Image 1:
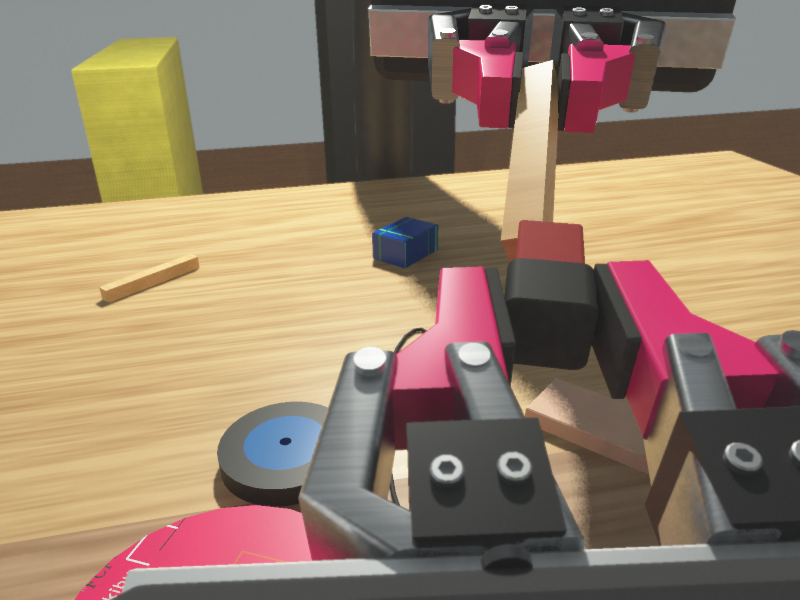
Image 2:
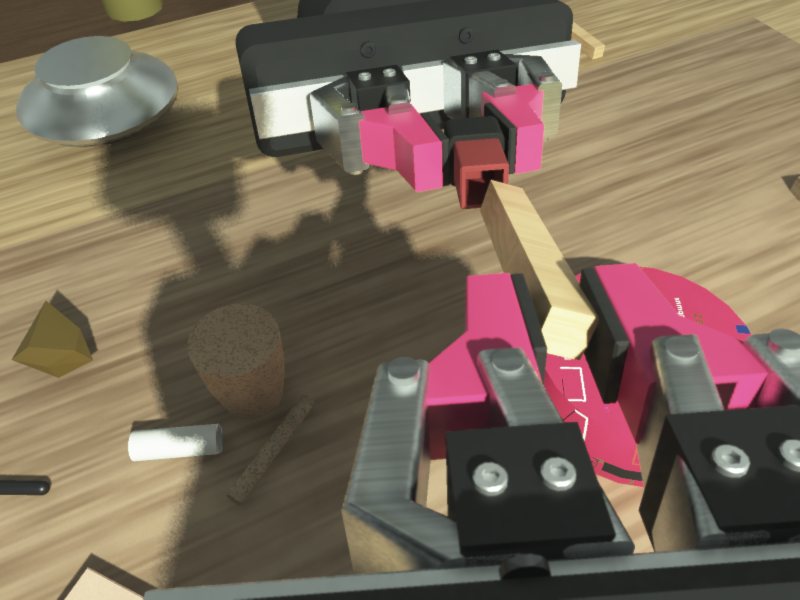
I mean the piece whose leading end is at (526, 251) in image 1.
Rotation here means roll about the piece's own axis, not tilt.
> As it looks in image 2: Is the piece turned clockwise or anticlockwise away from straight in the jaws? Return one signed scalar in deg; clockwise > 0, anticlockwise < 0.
+19

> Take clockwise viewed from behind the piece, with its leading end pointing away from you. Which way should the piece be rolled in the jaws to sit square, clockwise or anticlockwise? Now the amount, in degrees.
19 degrees anticlockwise
